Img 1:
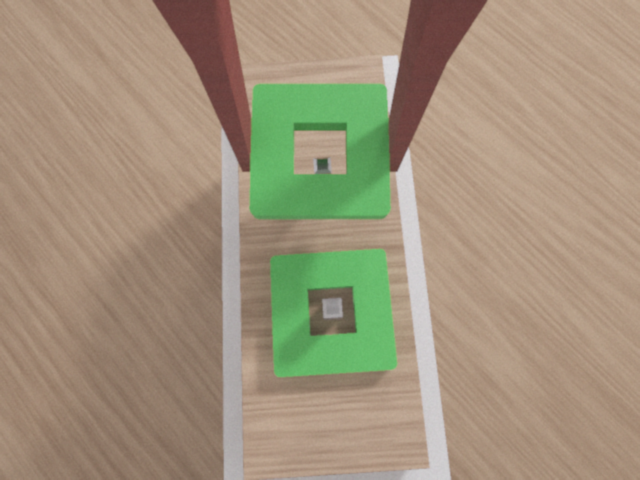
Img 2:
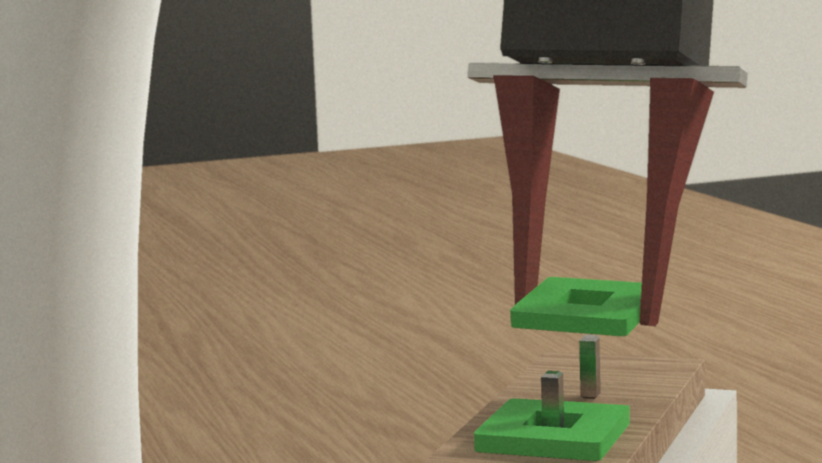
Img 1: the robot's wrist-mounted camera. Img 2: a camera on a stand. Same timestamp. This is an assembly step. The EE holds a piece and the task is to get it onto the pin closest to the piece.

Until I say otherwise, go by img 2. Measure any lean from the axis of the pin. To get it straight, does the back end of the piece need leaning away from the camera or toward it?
Away from the camera
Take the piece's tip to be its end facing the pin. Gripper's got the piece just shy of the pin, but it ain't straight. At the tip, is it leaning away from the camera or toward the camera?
Away
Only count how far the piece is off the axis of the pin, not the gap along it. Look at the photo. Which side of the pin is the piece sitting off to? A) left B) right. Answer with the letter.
A
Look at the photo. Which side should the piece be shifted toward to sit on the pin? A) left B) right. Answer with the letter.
B
